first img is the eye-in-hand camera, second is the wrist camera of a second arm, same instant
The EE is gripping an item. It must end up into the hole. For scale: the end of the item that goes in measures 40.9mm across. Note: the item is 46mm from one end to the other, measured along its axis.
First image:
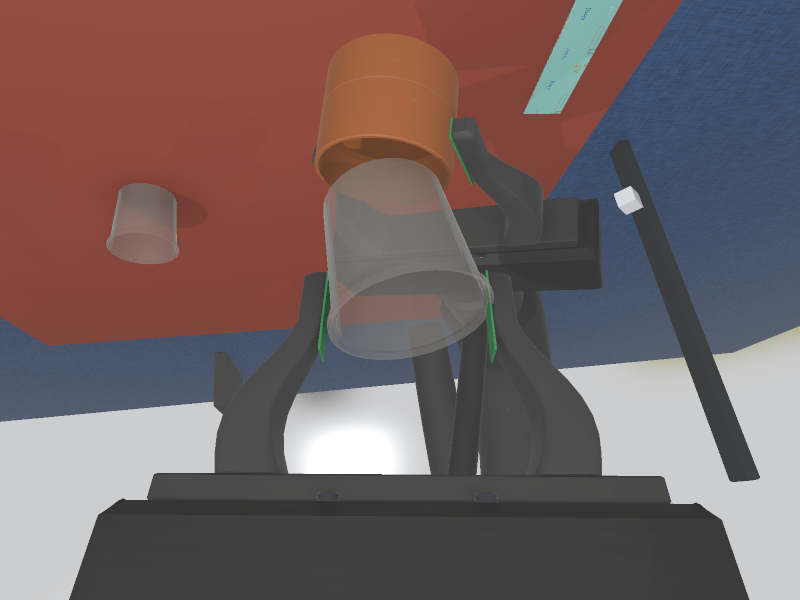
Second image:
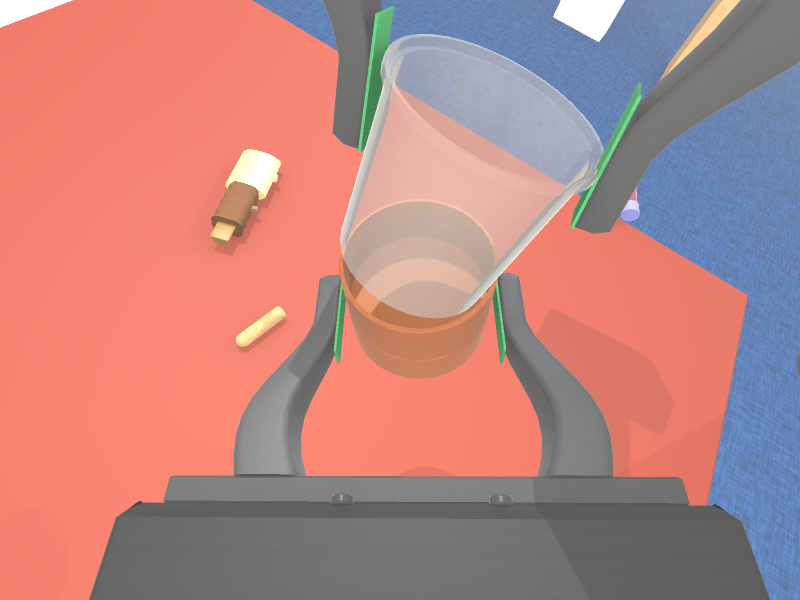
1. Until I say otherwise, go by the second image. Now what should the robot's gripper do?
Tilt the item's rear end 23° left and 11° to the near side, pivoting on its leading end. Shift the item 1.1 mm right and 4.4 mm to the far side. Then slide it straight in.
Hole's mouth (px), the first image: (383, 175)
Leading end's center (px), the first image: (383, 205)
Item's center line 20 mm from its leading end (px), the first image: (394, 251)
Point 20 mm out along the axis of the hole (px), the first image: (377, 230)
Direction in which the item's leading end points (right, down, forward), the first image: [-0.20, -0.82, 0.53]
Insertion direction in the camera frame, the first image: [0.09, -0.96, 0.25]
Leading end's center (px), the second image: (414, 255)
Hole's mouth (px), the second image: (418, 260)
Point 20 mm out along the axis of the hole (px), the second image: (418, 216)
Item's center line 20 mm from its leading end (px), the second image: (445, 199)
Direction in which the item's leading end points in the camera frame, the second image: [-0.35, 0.59, 0.73]
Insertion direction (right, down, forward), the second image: [0.04, 0.48, 0.87]
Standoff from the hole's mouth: 9.0 mm
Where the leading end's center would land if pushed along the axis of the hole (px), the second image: (414, 273)
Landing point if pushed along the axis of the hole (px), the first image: (386, 182)
